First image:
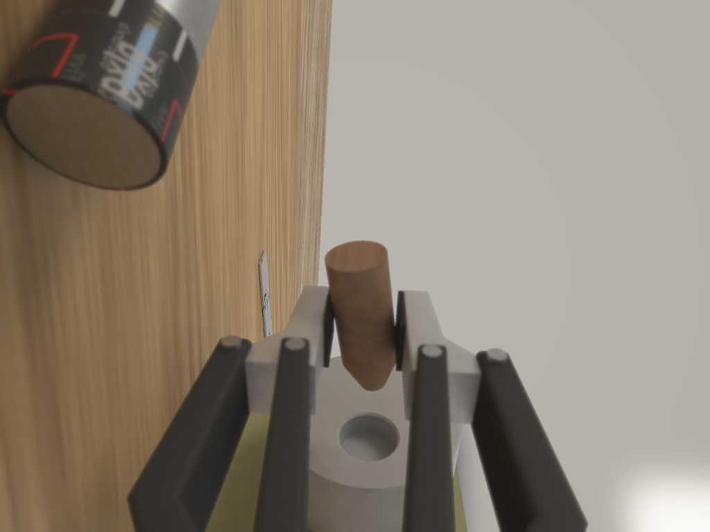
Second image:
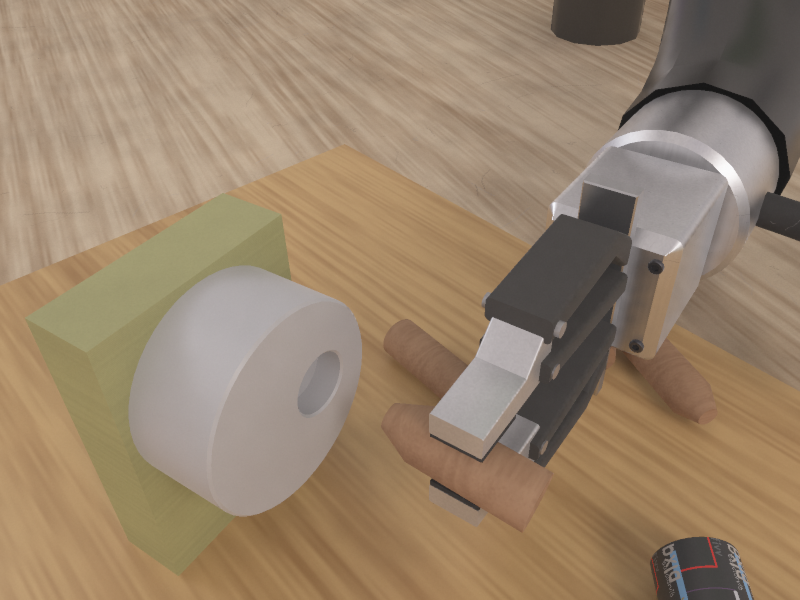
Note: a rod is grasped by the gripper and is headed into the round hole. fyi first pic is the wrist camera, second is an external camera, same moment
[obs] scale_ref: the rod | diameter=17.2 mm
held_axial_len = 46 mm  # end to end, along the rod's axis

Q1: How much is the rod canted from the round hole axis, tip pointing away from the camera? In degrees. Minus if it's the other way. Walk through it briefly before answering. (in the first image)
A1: If it were straight, the rod would be seen about 48° from end-on
It's seen about 47° from end-on
Its rear end leans 48 - 47 = 1° towards the camera, so its tip points away from the camera
=> 1
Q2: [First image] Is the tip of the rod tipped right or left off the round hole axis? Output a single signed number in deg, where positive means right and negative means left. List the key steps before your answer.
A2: Tip at (373, 382)
30 mm back along its center line: (362, 303)
If it were straight, that would be at (378, 302)
The difference has a component of 15.7 px left
At about 3.49 px/mm, that's 15.7 / 3.49 = 4.5 mm
Its rear end leans asin(4.5 / 30) = 9° that way, so its tip points right
=> 9
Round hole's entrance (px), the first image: (368, 435)
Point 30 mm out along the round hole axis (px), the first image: (372, 367)
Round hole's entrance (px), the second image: (321, 383)
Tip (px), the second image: (389, 415)
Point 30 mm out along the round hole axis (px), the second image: (407, 425)
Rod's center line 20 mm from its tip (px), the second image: (451, 451)
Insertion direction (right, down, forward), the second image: [-0.83, -0.33, 0.44]
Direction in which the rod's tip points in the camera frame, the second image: [-0.84, -0.44, 0.33]
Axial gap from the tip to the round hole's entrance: 24.1 mm
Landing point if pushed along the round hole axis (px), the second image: (321, 382)
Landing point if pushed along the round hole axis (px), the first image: (369, 435)
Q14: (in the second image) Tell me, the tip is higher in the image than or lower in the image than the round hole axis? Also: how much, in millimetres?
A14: 0.3 mm higher
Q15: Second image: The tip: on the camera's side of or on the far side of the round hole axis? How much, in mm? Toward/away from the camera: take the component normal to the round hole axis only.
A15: 0.4 mm to the camera's side
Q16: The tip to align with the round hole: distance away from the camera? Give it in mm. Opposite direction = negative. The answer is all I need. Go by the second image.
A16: 0.4
